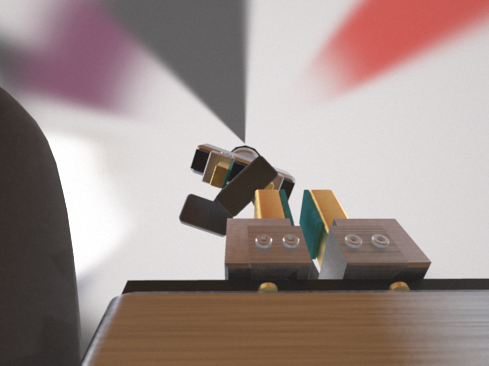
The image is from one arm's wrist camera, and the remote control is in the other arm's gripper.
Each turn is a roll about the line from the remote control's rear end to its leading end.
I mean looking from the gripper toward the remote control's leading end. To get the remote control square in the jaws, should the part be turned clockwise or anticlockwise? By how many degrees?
clockwise, 27°
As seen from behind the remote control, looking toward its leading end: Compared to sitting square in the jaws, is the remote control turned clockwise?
no
